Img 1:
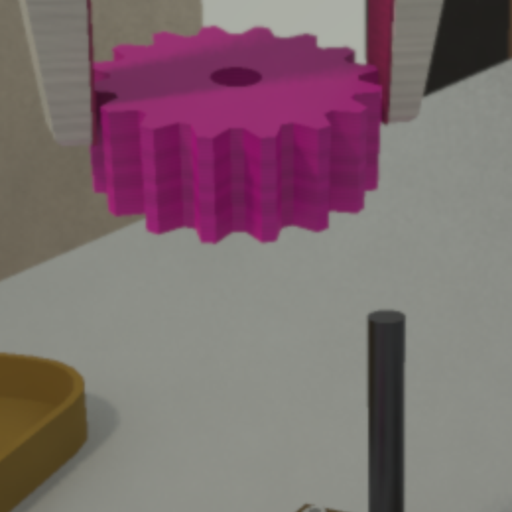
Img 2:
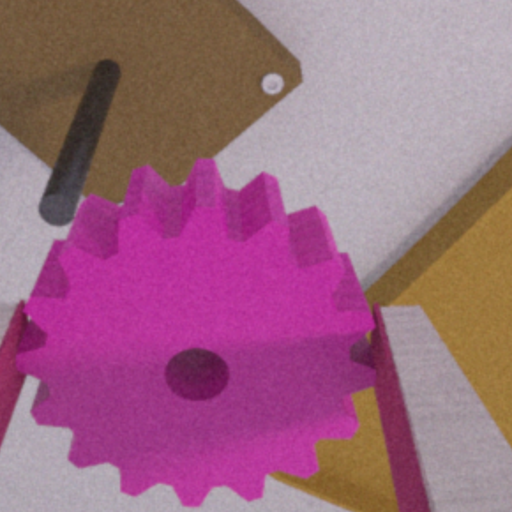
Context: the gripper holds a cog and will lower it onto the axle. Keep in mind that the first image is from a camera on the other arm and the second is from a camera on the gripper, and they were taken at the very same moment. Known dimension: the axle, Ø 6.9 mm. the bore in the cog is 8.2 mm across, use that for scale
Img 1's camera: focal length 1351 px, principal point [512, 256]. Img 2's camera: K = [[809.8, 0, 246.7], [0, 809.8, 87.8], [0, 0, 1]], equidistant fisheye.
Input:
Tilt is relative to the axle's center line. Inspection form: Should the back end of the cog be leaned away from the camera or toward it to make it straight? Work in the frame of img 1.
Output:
The back end should be leaned 12° away from the camera.

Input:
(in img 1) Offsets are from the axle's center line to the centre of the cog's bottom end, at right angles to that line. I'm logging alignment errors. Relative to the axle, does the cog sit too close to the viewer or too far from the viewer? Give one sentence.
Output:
It sits too close to the viewer.

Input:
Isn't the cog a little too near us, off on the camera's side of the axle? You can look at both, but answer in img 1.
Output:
Yes

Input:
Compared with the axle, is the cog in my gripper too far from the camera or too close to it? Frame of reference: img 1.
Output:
It's too close to the camera.

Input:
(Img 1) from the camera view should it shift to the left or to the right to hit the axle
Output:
to the right

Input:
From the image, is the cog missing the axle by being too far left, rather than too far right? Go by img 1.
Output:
Yes
